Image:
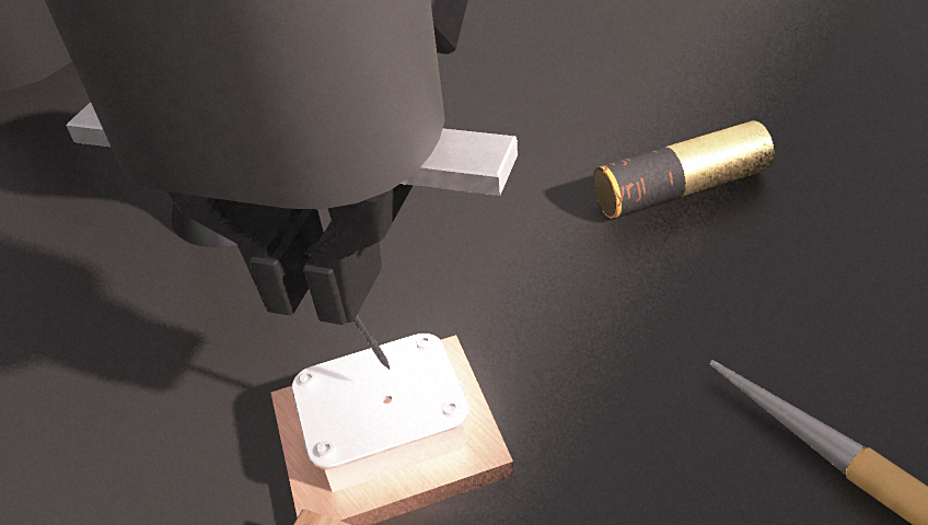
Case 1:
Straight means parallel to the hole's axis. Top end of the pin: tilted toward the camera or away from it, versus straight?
Away
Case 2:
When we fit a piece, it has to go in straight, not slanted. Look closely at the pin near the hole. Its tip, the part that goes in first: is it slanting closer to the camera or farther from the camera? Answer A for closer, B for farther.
A
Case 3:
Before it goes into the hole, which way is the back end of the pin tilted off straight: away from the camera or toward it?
The back end is tilted 18° away from the camera.
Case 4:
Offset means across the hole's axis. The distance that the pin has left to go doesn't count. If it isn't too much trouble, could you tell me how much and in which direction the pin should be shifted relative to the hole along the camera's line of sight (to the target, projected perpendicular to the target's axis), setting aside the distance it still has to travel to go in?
1.4 mm toward the camera
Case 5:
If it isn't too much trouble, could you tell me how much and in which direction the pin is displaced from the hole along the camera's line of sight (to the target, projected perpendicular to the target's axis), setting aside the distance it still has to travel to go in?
1.4 mm away from the camera
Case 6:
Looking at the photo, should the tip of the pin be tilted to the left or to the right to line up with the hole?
To the left.
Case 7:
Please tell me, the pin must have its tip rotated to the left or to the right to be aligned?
To the left.
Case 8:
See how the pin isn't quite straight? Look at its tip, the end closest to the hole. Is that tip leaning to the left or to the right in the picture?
Right
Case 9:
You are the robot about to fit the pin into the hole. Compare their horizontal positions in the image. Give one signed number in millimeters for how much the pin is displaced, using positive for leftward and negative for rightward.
-2.8 mm
